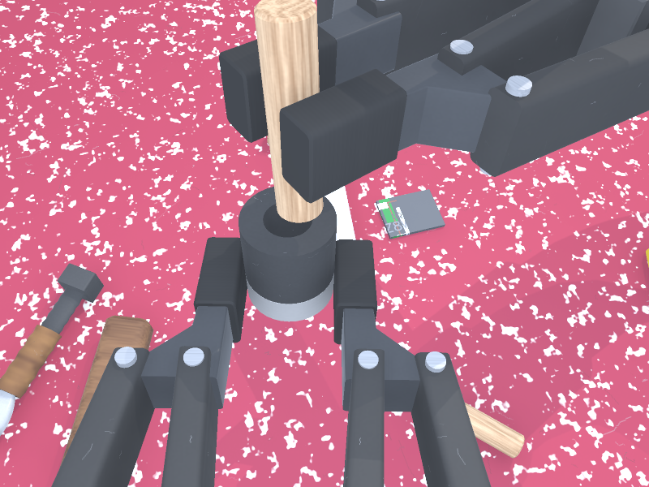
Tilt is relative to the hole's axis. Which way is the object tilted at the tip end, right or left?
Right
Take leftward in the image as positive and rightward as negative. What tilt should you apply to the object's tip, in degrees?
2°
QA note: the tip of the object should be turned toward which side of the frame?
Left
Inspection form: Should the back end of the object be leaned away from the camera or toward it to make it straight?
The back end should be leaned 2° toward the camera.
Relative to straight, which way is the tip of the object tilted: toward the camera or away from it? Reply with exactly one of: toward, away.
toward
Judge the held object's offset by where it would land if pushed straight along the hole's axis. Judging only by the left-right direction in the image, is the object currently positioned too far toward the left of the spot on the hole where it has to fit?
No
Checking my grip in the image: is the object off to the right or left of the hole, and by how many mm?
Right, 3 mm
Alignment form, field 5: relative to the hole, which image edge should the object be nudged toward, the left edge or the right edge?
Left edge
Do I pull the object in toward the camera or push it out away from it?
Push it out away from the camera, 4 mm.
